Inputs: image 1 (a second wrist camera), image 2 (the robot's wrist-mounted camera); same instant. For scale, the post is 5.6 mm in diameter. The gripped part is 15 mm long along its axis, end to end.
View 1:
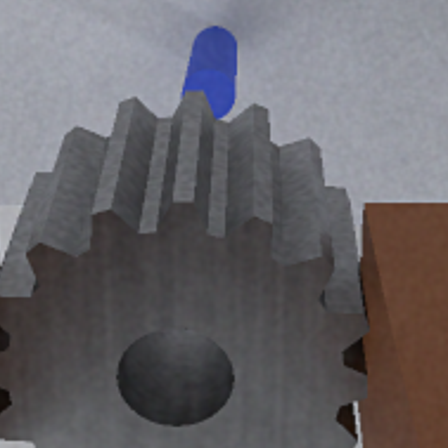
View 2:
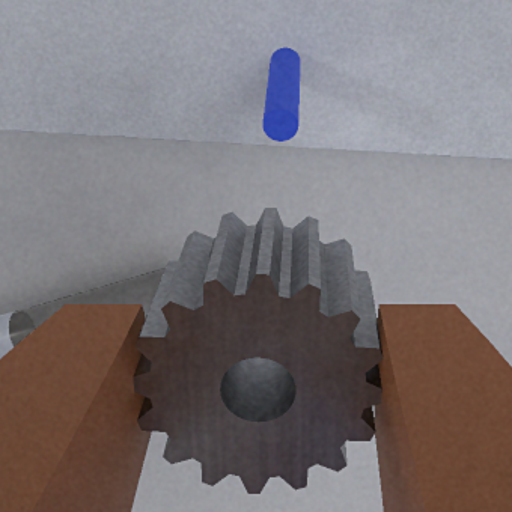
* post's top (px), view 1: (208, 95)
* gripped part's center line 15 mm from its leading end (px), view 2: (258, 390)
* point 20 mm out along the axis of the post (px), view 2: (275, 191)
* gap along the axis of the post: 44.2 mm
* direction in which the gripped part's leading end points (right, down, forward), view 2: [0.00, -0.35, 0.94]
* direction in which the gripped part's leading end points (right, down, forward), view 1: [0.00, -0.35, 0.94]
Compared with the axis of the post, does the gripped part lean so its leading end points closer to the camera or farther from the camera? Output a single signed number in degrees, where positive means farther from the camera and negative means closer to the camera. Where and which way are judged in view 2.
11
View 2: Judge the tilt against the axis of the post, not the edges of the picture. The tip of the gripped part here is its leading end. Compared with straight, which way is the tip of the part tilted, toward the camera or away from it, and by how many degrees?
Away from the camera, 11°
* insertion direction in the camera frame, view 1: [0.00, -0.18, 0.98]
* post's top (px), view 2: (280, 125)
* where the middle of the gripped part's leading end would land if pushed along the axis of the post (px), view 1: (208, 97)
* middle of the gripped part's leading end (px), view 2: (266, 307)
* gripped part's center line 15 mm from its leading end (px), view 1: (175, 378)
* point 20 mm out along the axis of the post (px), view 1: (201, 146)
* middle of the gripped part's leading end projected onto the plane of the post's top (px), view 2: (280, 124)
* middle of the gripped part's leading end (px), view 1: (188, 243)
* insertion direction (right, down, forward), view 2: [0.00, -0.52, 0.85]
